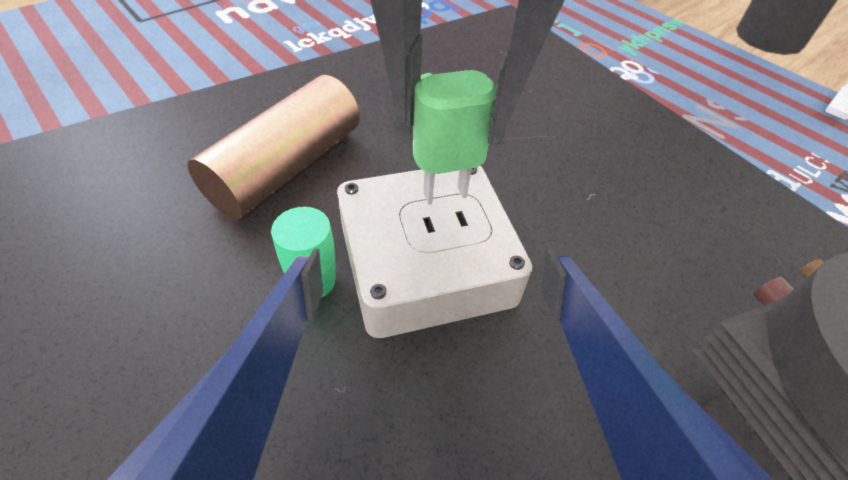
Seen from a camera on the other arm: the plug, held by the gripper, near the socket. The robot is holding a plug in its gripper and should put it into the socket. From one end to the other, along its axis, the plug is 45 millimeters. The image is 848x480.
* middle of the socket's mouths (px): [445, 221]
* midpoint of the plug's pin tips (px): [444, 195]
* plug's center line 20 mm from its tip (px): [449, 152]
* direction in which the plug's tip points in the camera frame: [-0.04, 0.63, 0.77]
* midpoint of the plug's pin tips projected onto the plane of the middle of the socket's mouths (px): [442, 218]
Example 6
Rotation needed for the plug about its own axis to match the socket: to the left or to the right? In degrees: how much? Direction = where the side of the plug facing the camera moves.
1 deg left
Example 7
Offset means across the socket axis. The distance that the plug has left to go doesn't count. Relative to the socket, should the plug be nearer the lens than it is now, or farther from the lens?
Nearer
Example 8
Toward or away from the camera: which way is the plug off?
Away from the camera
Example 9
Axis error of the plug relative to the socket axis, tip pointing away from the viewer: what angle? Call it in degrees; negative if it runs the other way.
0
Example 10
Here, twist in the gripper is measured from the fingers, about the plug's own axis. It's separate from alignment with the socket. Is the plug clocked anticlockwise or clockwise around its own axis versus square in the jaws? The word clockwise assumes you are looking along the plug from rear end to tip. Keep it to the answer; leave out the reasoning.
anticlockwise
